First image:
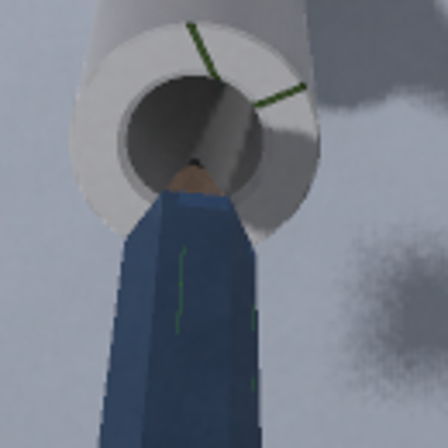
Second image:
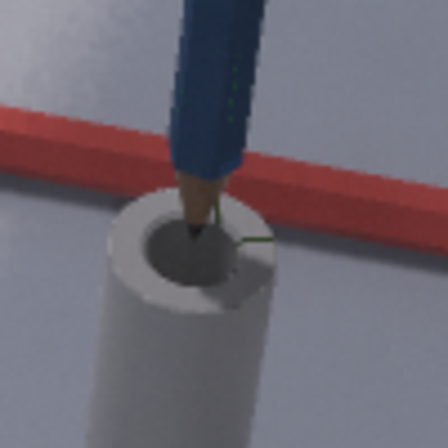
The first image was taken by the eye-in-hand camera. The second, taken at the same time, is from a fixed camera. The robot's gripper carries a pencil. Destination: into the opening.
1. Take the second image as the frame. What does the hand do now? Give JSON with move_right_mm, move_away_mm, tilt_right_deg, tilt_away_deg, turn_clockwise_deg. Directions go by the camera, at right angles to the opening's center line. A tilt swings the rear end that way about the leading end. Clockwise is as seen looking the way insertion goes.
{"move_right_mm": 0.1, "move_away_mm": 0.7, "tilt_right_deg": 0, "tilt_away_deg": 0, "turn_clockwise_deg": 0}
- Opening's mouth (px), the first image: (194, 144)
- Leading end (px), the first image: (194, 164)
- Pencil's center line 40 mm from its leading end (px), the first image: (182, 399)
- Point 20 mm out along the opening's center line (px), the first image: (190, 241)
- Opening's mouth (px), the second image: (193, 248)
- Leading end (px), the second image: (193, 237)
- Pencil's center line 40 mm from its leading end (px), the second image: (221, 27)
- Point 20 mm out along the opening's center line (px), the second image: (206, 146)
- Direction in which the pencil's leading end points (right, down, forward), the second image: [-0.05, 0.74, 0.67]
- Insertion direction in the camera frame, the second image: [-0.05, 0.74, 0.67]
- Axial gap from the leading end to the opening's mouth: 2.9 mm
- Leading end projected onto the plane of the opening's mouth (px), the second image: (191, 251)
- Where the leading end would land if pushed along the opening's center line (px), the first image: (194, 151)
